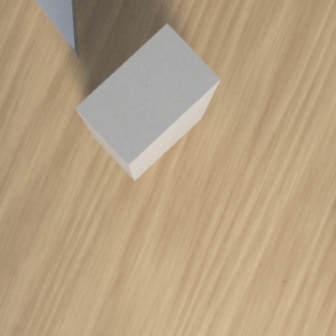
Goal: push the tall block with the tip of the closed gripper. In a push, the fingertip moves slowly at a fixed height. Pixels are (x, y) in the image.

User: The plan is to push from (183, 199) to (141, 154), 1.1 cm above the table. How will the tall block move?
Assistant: It slides, and turns clockwise by about 20° (seen from above).
